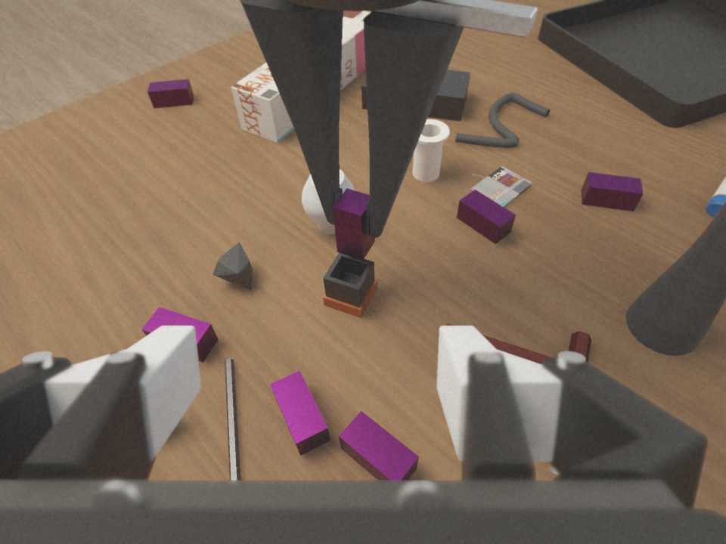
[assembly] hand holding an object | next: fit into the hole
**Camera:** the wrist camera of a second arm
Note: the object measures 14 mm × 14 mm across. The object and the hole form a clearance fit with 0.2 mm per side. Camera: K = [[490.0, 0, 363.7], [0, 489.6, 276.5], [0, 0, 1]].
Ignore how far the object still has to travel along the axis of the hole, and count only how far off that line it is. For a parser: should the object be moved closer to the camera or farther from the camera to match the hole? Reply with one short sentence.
It should be moved closer to the camera.
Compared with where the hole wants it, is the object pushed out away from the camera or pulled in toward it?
Pushed out
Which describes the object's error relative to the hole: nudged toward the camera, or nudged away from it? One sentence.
It's nudged away from the camera.
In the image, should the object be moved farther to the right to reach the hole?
No
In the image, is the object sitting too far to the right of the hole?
Yes
